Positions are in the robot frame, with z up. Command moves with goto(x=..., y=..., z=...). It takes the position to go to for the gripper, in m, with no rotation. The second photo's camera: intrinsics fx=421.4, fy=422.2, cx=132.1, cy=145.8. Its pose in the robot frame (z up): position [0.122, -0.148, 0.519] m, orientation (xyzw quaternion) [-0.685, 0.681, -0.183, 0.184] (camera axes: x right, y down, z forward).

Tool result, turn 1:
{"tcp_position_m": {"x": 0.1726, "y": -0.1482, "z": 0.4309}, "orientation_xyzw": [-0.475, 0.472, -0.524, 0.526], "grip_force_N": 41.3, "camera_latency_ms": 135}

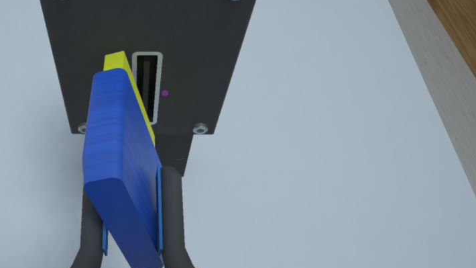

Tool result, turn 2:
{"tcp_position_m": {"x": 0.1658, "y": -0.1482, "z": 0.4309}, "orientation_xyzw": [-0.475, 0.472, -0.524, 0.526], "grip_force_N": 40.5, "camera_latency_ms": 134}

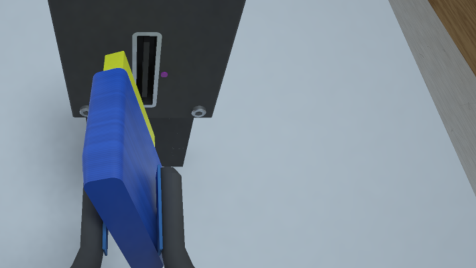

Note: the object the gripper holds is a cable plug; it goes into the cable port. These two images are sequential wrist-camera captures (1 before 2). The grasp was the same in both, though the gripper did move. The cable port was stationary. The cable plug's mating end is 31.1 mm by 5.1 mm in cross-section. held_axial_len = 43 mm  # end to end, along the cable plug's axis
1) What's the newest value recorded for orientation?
[-0.475, 0.472, -0.524, 0.526]
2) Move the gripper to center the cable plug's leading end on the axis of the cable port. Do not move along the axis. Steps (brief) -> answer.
Now at {"x": 0.1658, "y": -0.1482, "z": 0.4309}
Move by {"x": 0.0000, "y": -0.0040, "z": -0.0029}
x: 0.1658 + 0.0000 = 0.1658
y: -0.1482 - 0.0040 = -0.1522
z: 0.4309 - 0.0029 = 0.4280
Answer: goto(x=0.1658, y=-0.1522, z=0.4280)
